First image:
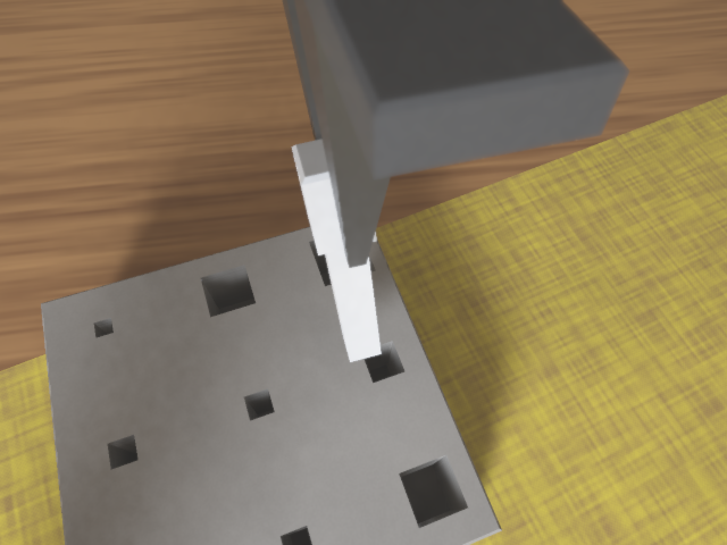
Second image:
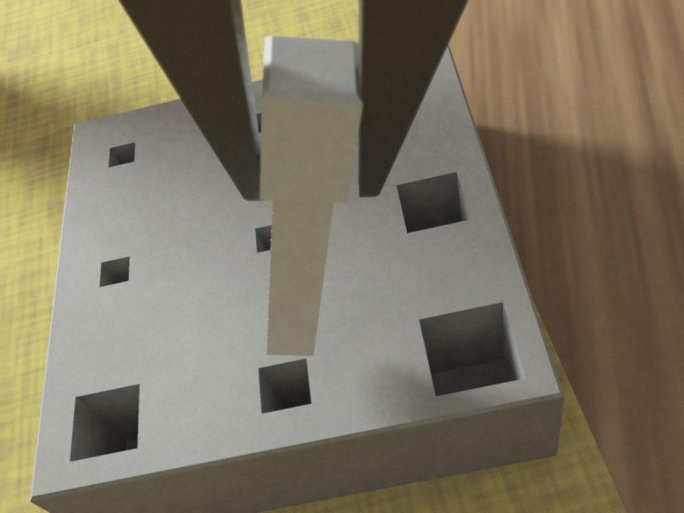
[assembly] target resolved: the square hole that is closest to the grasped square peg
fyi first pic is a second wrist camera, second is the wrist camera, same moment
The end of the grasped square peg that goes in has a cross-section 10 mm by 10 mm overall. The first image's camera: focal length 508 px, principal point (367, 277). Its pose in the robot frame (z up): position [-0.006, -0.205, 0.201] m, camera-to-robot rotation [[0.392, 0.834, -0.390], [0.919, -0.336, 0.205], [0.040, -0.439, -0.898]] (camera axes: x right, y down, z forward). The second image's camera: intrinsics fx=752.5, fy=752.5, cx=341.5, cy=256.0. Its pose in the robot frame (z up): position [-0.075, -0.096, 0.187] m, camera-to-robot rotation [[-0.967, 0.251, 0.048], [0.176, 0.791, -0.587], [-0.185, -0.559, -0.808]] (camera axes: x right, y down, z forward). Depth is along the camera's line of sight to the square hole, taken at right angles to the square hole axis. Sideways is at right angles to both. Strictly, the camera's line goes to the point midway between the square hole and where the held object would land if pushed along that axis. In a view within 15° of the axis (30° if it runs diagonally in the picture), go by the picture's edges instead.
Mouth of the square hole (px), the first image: (383, 361)
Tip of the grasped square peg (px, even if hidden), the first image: (361, 345)
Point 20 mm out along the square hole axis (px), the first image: (387, 342)
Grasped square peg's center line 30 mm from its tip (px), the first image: (351, 285)
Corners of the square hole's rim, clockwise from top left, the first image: (361, 351), (392, 340), (405, 371), (373, 383)
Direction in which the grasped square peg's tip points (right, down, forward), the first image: [0.09, 0.65, 0.75]
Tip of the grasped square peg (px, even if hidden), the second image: (290, 336)
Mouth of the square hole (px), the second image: (284, 385)
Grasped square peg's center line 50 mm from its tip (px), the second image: (303, 175)
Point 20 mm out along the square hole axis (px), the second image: (259, 344)
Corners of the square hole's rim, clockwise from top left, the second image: (258, 368), (306, 358), (311, 403), (261, 413)
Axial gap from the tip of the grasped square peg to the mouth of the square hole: 10.0 mm
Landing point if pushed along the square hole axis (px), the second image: (300, 357)
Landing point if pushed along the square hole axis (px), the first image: (361, 355)
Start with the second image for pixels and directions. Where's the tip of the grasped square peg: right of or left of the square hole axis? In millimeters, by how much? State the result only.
Right, 6.3 mm
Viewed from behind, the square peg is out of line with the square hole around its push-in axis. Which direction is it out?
Clockwise
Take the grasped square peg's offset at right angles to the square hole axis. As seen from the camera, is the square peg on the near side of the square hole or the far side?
far
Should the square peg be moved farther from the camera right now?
No
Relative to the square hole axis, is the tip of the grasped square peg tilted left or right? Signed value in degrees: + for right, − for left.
-16
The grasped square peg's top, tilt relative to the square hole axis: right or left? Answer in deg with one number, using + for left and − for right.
-16
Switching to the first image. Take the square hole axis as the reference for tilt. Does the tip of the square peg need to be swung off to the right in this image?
No.
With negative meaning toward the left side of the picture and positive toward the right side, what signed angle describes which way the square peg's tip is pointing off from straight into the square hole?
+10°
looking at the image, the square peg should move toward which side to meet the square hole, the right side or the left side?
the right side
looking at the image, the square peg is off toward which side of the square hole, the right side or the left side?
the left side
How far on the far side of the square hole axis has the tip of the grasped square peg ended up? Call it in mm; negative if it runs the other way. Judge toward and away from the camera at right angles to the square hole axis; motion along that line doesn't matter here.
0.8
